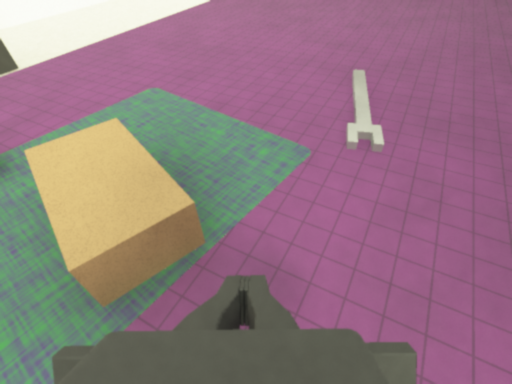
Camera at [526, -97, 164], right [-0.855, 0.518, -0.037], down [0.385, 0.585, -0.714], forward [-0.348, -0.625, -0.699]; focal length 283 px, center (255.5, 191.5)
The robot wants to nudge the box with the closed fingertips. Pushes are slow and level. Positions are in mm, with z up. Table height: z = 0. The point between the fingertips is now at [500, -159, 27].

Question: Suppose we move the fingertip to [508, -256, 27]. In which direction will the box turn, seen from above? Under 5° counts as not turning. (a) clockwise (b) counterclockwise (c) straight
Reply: b

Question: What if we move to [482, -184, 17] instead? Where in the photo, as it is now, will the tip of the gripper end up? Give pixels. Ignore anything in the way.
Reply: [252, 252]

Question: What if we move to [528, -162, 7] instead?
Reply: [200, 331]

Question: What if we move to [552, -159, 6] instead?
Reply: [158, 364]

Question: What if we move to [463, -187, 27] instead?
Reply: [275, 225]
